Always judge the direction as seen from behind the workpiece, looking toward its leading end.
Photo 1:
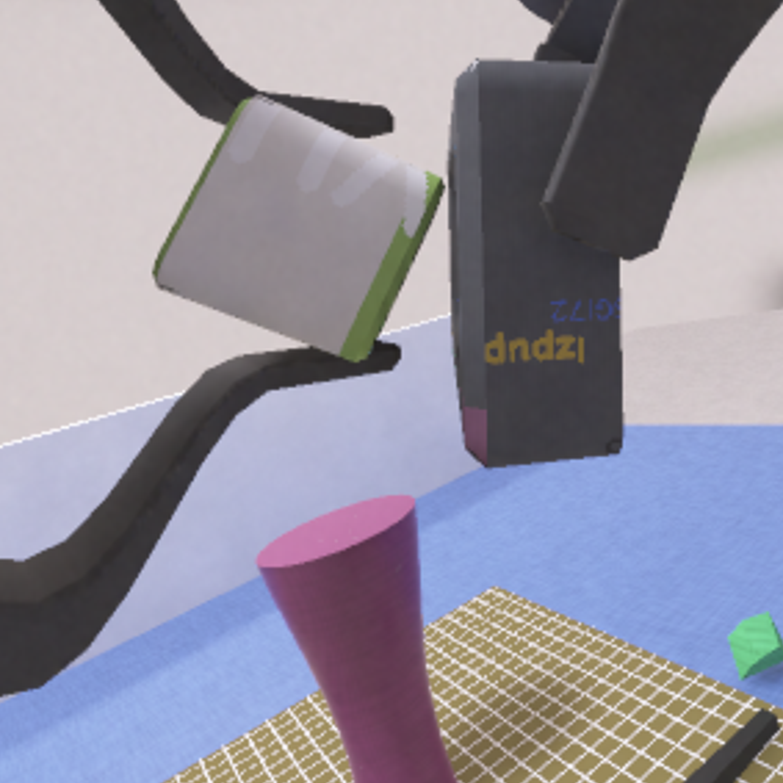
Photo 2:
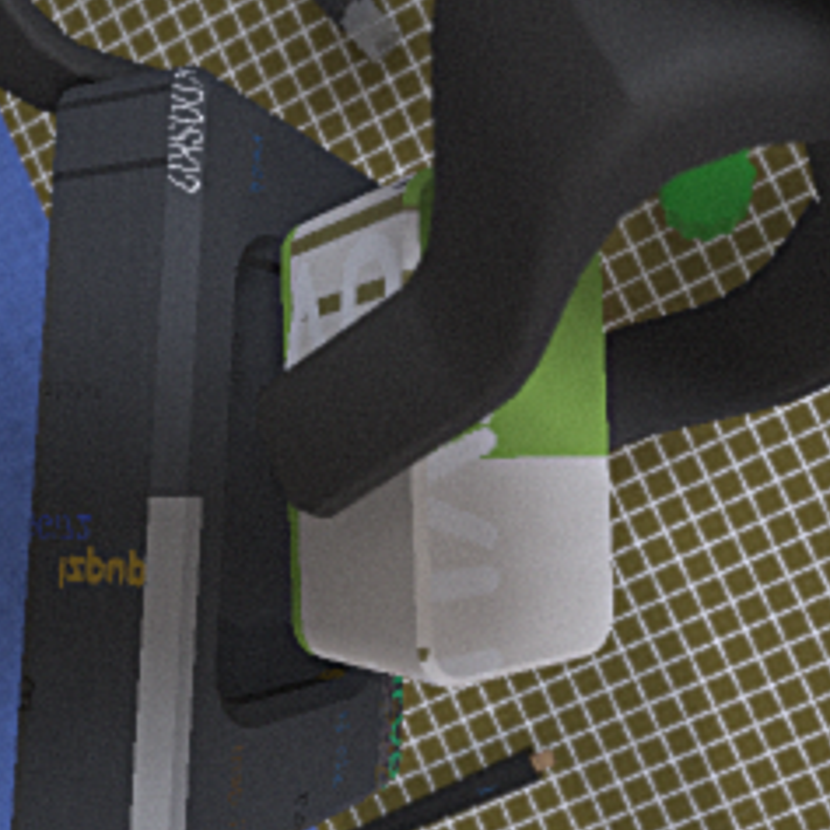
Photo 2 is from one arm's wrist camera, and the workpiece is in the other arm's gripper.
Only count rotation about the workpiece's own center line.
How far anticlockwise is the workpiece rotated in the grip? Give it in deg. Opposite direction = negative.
4
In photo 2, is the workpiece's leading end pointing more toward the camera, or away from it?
Away
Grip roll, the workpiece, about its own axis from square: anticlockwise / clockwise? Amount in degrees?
4° anticlockwise
